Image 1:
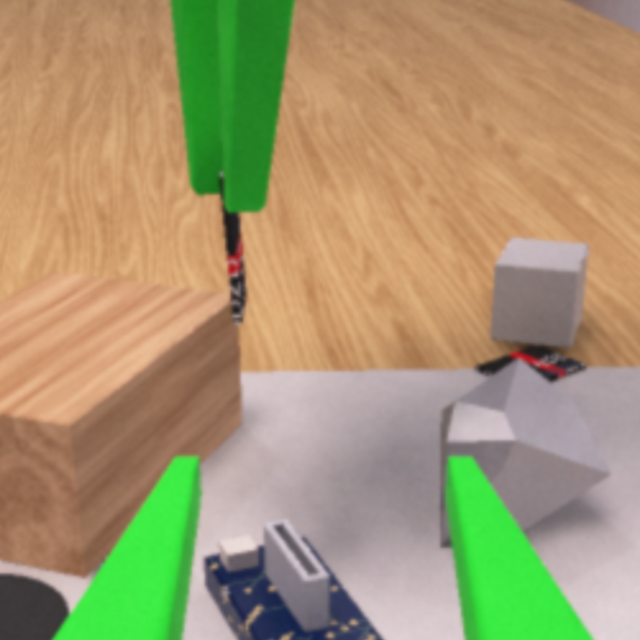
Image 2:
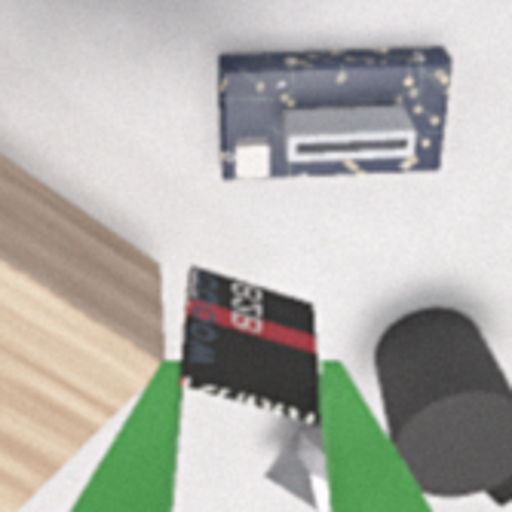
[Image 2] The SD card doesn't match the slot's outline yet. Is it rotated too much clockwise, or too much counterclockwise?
It's rotated too much clockwise.

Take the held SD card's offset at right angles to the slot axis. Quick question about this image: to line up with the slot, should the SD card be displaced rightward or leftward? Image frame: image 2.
It should be displaced rightward.

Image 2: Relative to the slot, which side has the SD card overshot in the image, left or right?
Left

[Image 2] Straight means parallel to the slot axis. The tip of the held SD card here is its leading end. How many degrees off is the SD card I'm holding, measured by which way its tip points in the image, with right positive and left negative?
6°

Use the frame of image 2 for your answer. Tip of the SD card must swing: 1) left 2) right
1

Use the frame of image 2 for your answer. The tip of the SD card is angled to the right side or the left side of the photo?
It is angled to the right side.

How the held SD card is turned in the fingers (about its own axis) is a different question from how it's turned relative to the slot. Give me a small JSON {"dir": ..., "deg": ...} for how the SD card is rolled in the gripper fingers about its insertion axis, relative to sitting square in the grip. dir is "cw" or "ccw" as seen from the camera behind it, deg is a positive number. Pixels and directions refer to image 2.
{"dir": "cw", "deg": 21}
